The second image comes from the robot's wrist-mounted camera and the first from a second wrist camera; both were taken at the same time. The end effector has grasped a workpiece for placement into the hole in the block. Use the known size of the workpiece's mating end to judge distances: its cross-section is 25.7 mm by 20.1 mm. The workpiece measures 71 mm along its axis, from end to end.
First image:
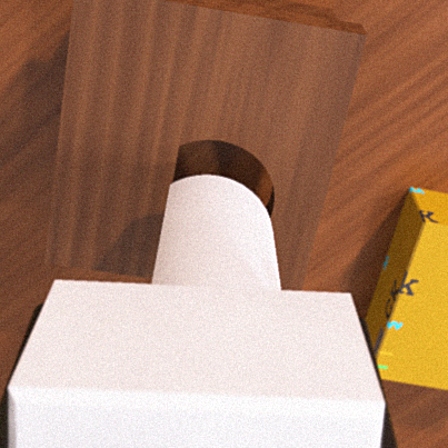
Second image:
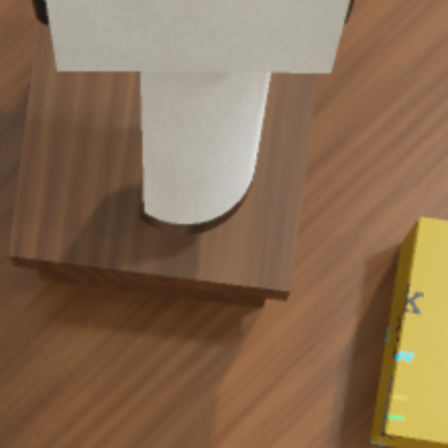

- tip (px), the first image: [206, 238]
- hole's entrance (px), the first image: [209, 198]
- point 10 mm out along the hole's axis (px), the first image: [207, 226]
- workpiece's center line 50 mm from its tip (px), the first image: [196, 415]
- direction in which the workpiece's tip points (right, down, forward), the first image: [-0.01, -0.21, 0.98]
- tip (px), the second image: [184, 158]
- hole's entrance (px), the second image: [184, 165]
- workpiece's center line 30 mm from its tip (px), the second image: [189, 49]
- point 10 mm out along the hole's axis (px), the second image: [186, 143]
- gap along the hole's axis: 9.9 mm
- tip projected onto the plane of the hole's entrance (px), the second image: [183, 179]
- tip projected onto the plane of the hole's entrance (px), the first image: [207, 209]

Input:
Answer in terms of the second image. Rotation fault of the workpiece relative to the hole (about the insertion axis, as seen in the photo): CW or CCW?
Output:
CCW

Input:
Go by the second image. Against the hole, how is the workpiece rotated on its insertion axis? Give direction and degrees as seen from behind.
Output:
Anticlockwise 7°

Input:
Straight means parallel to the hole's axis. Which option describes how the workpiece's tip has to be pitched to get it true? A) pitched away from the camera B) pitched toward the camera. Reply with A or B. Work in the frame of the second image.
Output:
A

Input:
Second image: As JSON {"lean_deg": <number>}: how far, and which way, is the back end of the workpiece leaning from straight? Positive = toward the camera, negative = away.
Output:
{"lean_deg": -9}

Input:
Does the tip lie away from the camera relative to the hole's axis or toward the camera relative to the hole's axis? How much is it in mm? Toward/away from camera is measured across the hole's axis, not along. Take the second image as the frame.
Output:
toward, 2.7 mm

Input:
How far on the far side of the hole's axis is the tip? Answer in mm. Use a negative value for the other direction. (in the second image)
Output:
-2.7

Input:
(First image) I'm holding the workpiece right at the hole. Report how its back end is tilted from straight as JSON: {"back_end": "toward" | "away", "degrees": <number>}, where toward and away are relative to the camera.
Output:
{"back_end": "toward", "degrees": 9}

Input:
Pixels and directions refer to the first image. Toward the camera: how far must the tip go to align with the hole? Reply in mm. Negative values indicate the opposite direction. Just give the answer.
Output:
2.7

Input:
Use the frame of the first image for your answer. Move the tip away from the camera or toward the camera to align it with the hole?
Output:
toward
